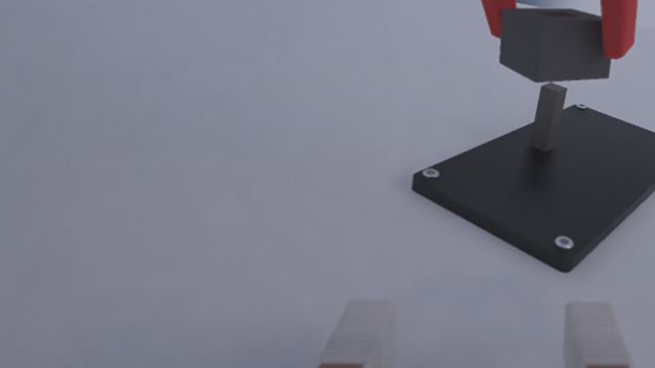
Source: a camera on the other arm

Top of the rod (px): [554, 87]
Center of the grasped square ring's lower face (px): [552, 70]
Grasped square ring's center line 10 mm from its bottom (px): [555, 35]
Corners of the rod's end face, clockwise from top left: [541, 85], [551, 82], [567, 88], [558, 91]
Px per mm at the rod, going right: 2.3
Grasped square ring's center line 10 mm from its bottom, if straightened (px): [559, 36]
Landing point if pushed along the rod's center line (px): [534, 156]
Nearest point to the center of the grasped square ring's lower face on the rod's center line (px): [567, 24]
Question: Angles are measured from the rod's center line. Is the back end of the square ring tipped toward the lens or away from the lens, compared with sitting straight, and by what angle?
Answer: Away from the lens, 3°
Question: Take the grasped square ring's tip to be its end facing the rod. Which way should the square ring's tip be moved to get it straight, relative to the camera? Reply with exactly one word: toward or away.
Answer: away
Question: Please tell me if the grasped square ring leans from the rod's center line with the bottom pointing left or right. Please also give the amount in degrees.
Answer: 6° right
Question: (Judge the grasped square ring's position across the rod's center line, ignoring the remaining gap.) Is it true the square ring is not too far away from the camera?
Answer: Yes
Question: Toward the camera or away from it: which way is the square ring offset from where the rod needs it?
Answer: Toward
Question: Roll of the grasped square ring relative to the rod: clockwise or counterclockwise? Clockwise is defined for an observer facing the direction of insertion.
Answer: Clockwise
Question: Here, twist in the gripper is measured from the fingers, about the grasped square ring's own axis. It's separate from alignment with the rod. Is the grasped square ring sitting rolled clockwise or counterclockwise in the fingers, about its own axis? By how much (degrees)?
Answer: 31° clockwise
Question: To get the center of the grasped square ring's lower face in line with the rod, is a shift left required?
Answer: No
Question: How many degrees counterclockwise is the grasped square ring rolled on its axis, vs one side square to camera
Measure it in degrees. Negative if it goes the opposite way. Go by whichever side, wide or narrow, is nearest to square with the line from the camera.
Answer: +31
